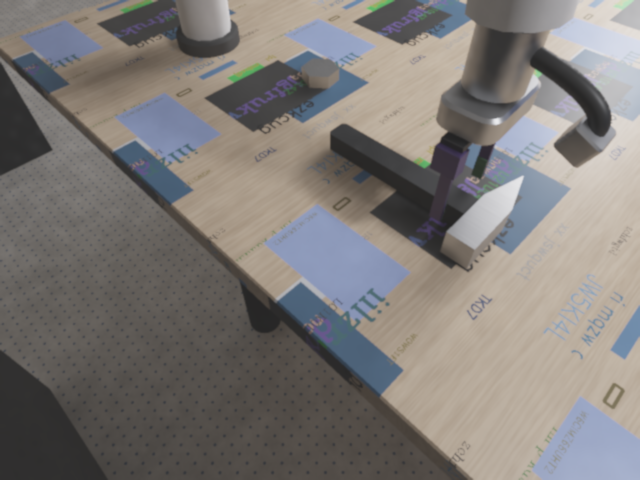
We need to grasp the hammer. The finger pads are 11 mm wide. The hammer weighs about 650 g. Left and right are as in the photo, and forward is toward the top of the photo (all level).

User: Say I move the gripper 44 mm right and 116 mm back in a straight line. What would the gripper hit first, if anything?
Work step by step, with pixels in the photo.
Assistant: Path of the gripper's tip: (457, 196) to (537, 299)
Height above the table: 24 mm to 24 mm
After 15 mm, a finger hits the hammer at (448, 230).
Answer: The hammer
